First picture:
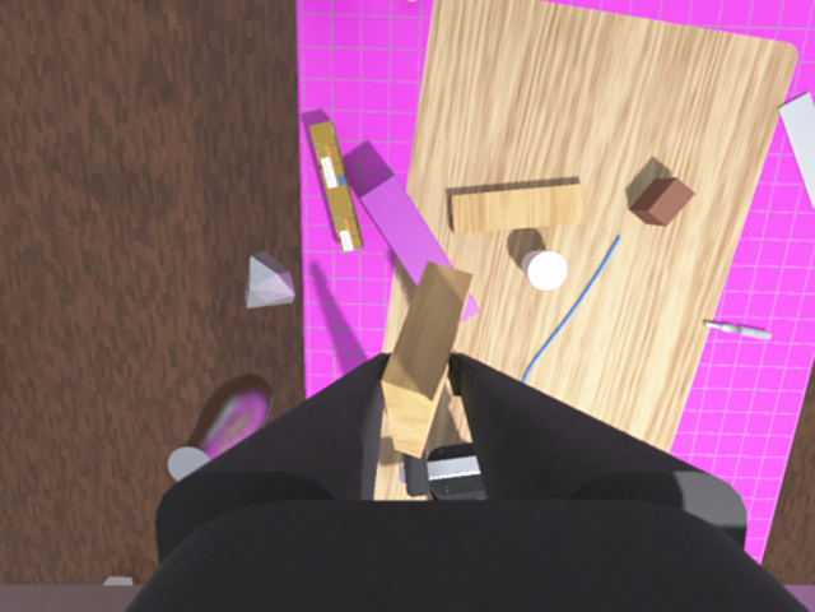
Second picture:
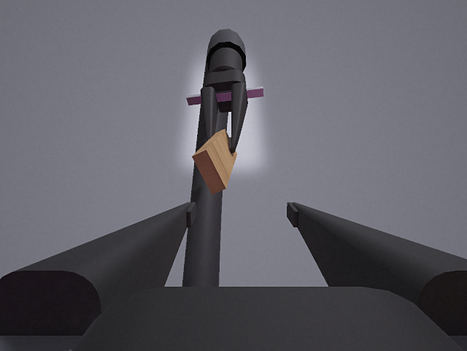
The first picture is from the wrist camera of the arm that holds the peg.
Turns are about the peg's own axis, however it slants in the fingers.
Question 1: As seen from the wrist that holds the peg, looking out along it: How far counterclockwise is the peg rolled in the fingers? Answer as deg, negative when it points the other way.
-19

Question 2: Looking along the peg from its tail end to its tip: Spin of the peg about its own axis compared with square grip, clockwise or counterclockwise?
Clockwise

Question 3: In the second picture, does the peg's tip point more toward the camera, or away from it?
Toward
